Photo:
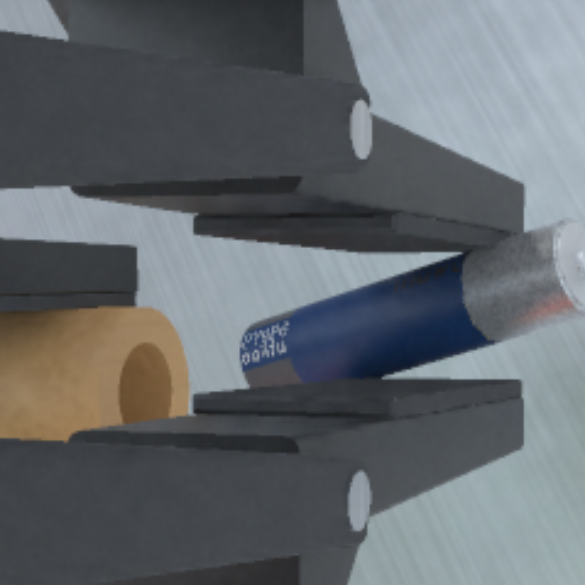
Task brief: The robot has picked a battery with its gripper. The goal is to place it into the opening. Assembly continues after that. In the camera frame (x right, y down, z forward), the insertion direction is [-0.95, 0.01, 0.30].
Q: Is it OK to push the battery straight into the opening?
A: Not yet. Tilt the battery's tail end 13° down in the image and 14° away from the camera, pivoting on its tip. Move the battery 3.4 mm down in the image and 3.0 mm away from the camera. Then push it straight in.
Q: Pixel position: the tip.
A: (268, 364)
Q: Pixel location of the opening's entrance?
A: (146, 392)
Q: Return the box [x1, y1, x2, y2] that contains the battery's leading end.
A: [238, 323, 297, 406]
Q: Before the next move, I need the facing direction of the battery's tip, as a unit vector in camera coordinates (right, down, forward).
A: [-0.82, 0.25, 0.51]
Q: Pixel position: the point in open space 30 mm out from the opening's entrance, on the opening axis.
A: (370, 393)
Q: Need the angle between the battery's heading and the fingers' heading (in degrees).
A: 75
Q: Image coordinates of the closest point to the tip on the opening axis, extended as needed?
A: (279, 393)
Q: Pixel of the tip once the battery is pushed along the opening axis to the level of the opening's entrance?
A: (133, 364)
